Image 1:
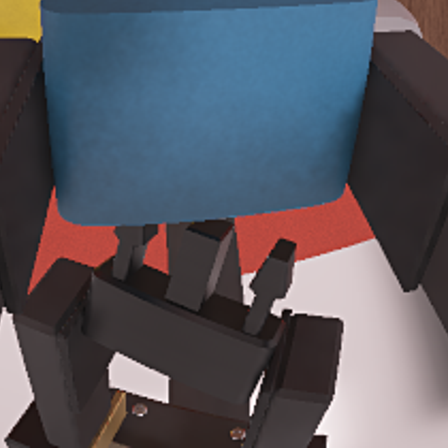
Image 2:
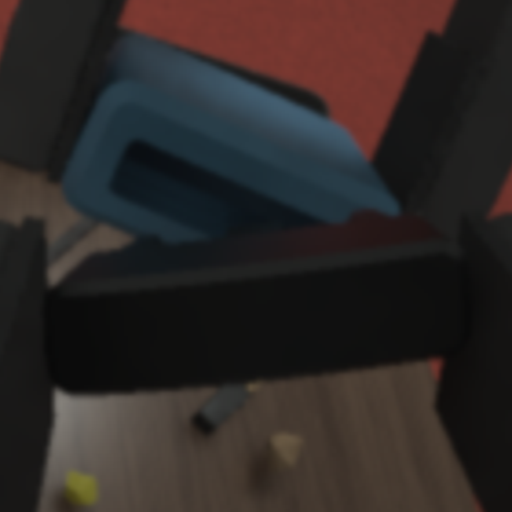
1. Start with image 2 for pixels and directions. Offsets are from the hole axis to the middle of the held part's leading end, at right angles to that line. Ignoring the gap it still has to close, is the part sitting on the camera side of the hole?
No
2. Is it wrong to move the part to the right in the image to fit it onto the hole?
Yes
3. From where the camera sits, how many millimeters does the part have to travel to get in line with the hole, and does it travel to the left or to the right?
1.7 mm, to the left
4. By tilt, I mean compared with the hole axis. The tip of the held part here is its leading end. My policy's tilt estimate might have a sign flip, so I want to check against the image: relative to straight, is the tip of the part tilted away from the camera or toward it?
The tip is tilted away from the camera.
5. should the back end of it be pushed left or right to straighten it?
right
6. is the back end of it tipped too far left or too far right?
left
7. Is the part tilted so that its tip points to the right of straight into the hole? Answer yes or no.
yes
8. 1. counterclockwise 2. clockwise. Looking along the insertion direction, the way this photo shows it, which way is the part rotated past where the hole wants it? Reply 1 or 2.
1
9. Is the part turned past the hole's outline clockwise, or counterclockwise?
counterclockwise
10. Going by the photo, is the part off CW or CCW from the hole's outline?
It's off 33° CCW.
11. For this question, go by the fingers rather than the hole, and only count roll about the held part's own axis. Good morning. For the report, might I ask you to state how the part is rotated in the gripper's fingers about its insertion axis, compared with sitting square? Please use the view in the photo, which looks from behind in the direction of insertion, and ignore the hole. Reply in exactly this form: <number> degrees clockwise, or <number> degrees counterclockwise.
7 degrees counterclockwise
